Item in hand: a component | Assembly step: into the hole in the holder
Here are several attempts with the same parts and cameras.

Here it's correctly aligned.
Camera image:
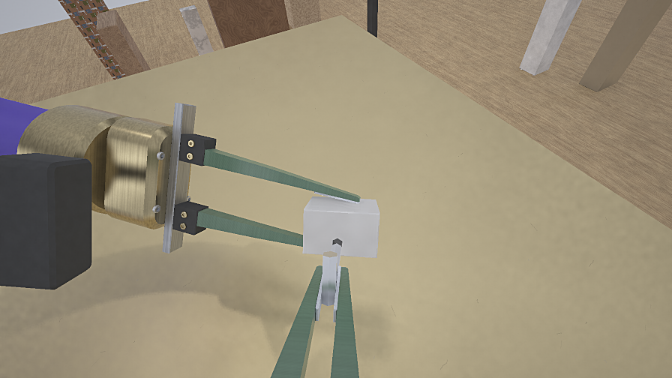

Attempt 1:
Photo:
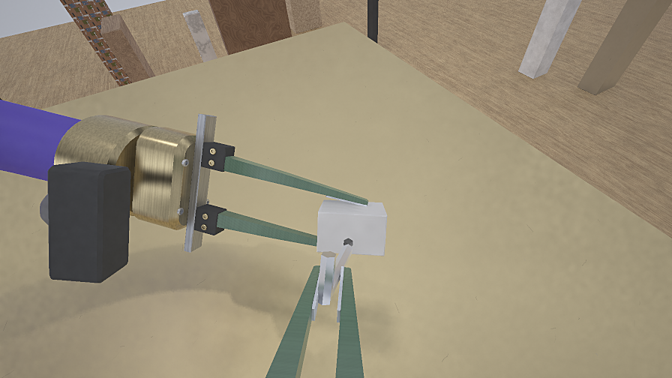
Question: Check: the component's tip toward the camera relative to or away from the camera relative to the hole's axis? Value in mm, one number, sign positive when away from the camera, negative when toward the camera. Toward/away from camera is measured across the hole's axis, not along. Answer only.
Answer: -5.2

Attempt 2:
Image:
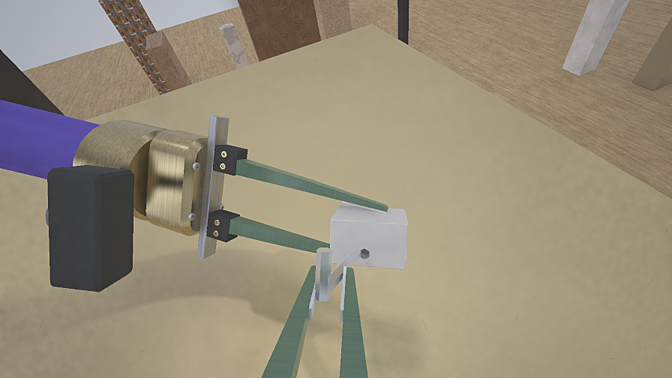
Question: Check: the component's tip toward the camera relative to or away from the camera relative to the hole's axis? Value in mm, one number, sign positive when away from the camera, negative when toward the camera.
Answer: -1.7

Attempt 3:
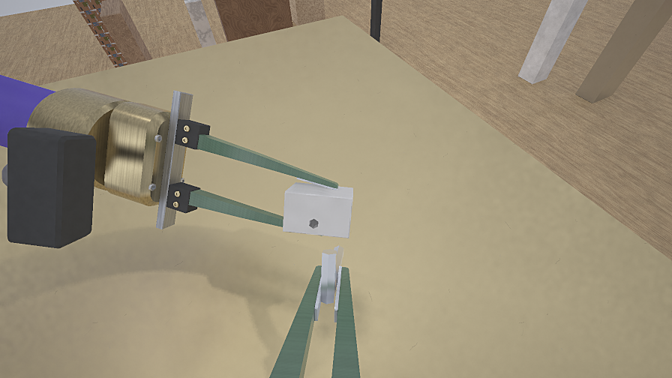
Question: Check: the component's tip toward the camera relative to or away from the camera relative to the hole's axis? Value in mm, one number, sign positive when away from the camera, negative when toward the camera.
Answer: +1.4

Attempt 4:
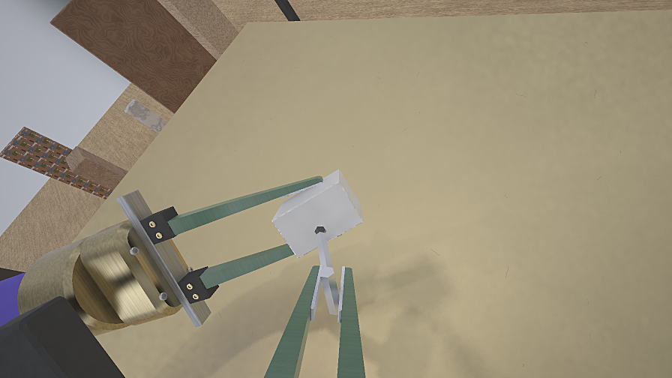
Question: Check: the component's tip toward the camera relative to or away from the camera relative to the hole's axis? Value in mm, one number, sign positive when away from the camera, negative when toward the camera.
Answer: +1.5

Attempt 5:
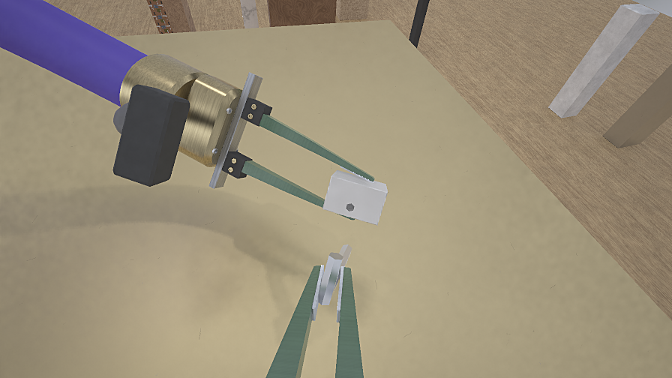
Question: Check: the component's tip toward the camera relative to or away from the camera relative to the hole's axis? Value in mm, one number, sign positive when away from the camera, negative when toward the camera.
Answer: +6.6

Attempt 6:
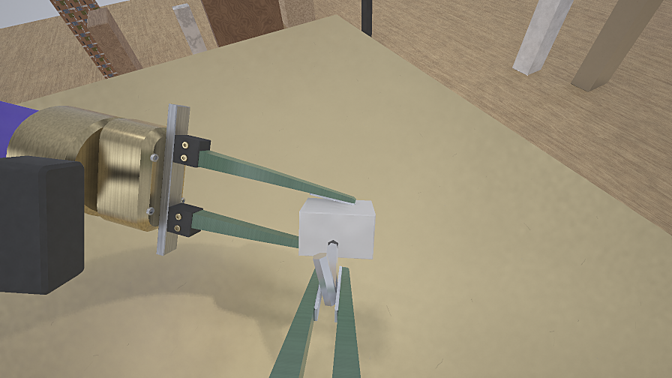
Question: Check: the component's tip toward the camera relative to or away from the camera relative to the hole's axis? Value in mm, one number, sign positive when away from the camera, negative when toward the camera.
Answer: -1.2

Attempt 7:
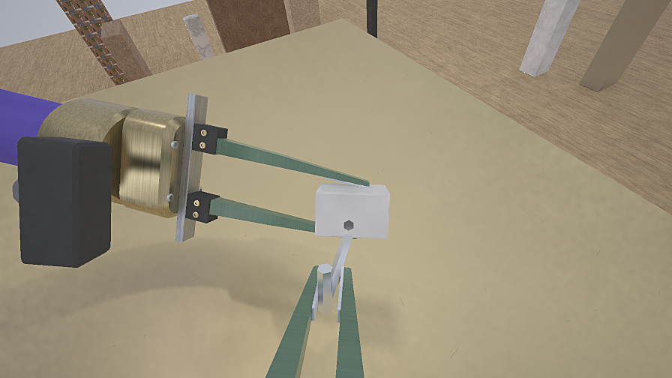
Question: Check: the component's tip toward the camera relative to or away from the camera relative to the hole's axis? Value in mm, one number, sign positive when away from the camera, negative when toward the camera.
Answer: +3.1
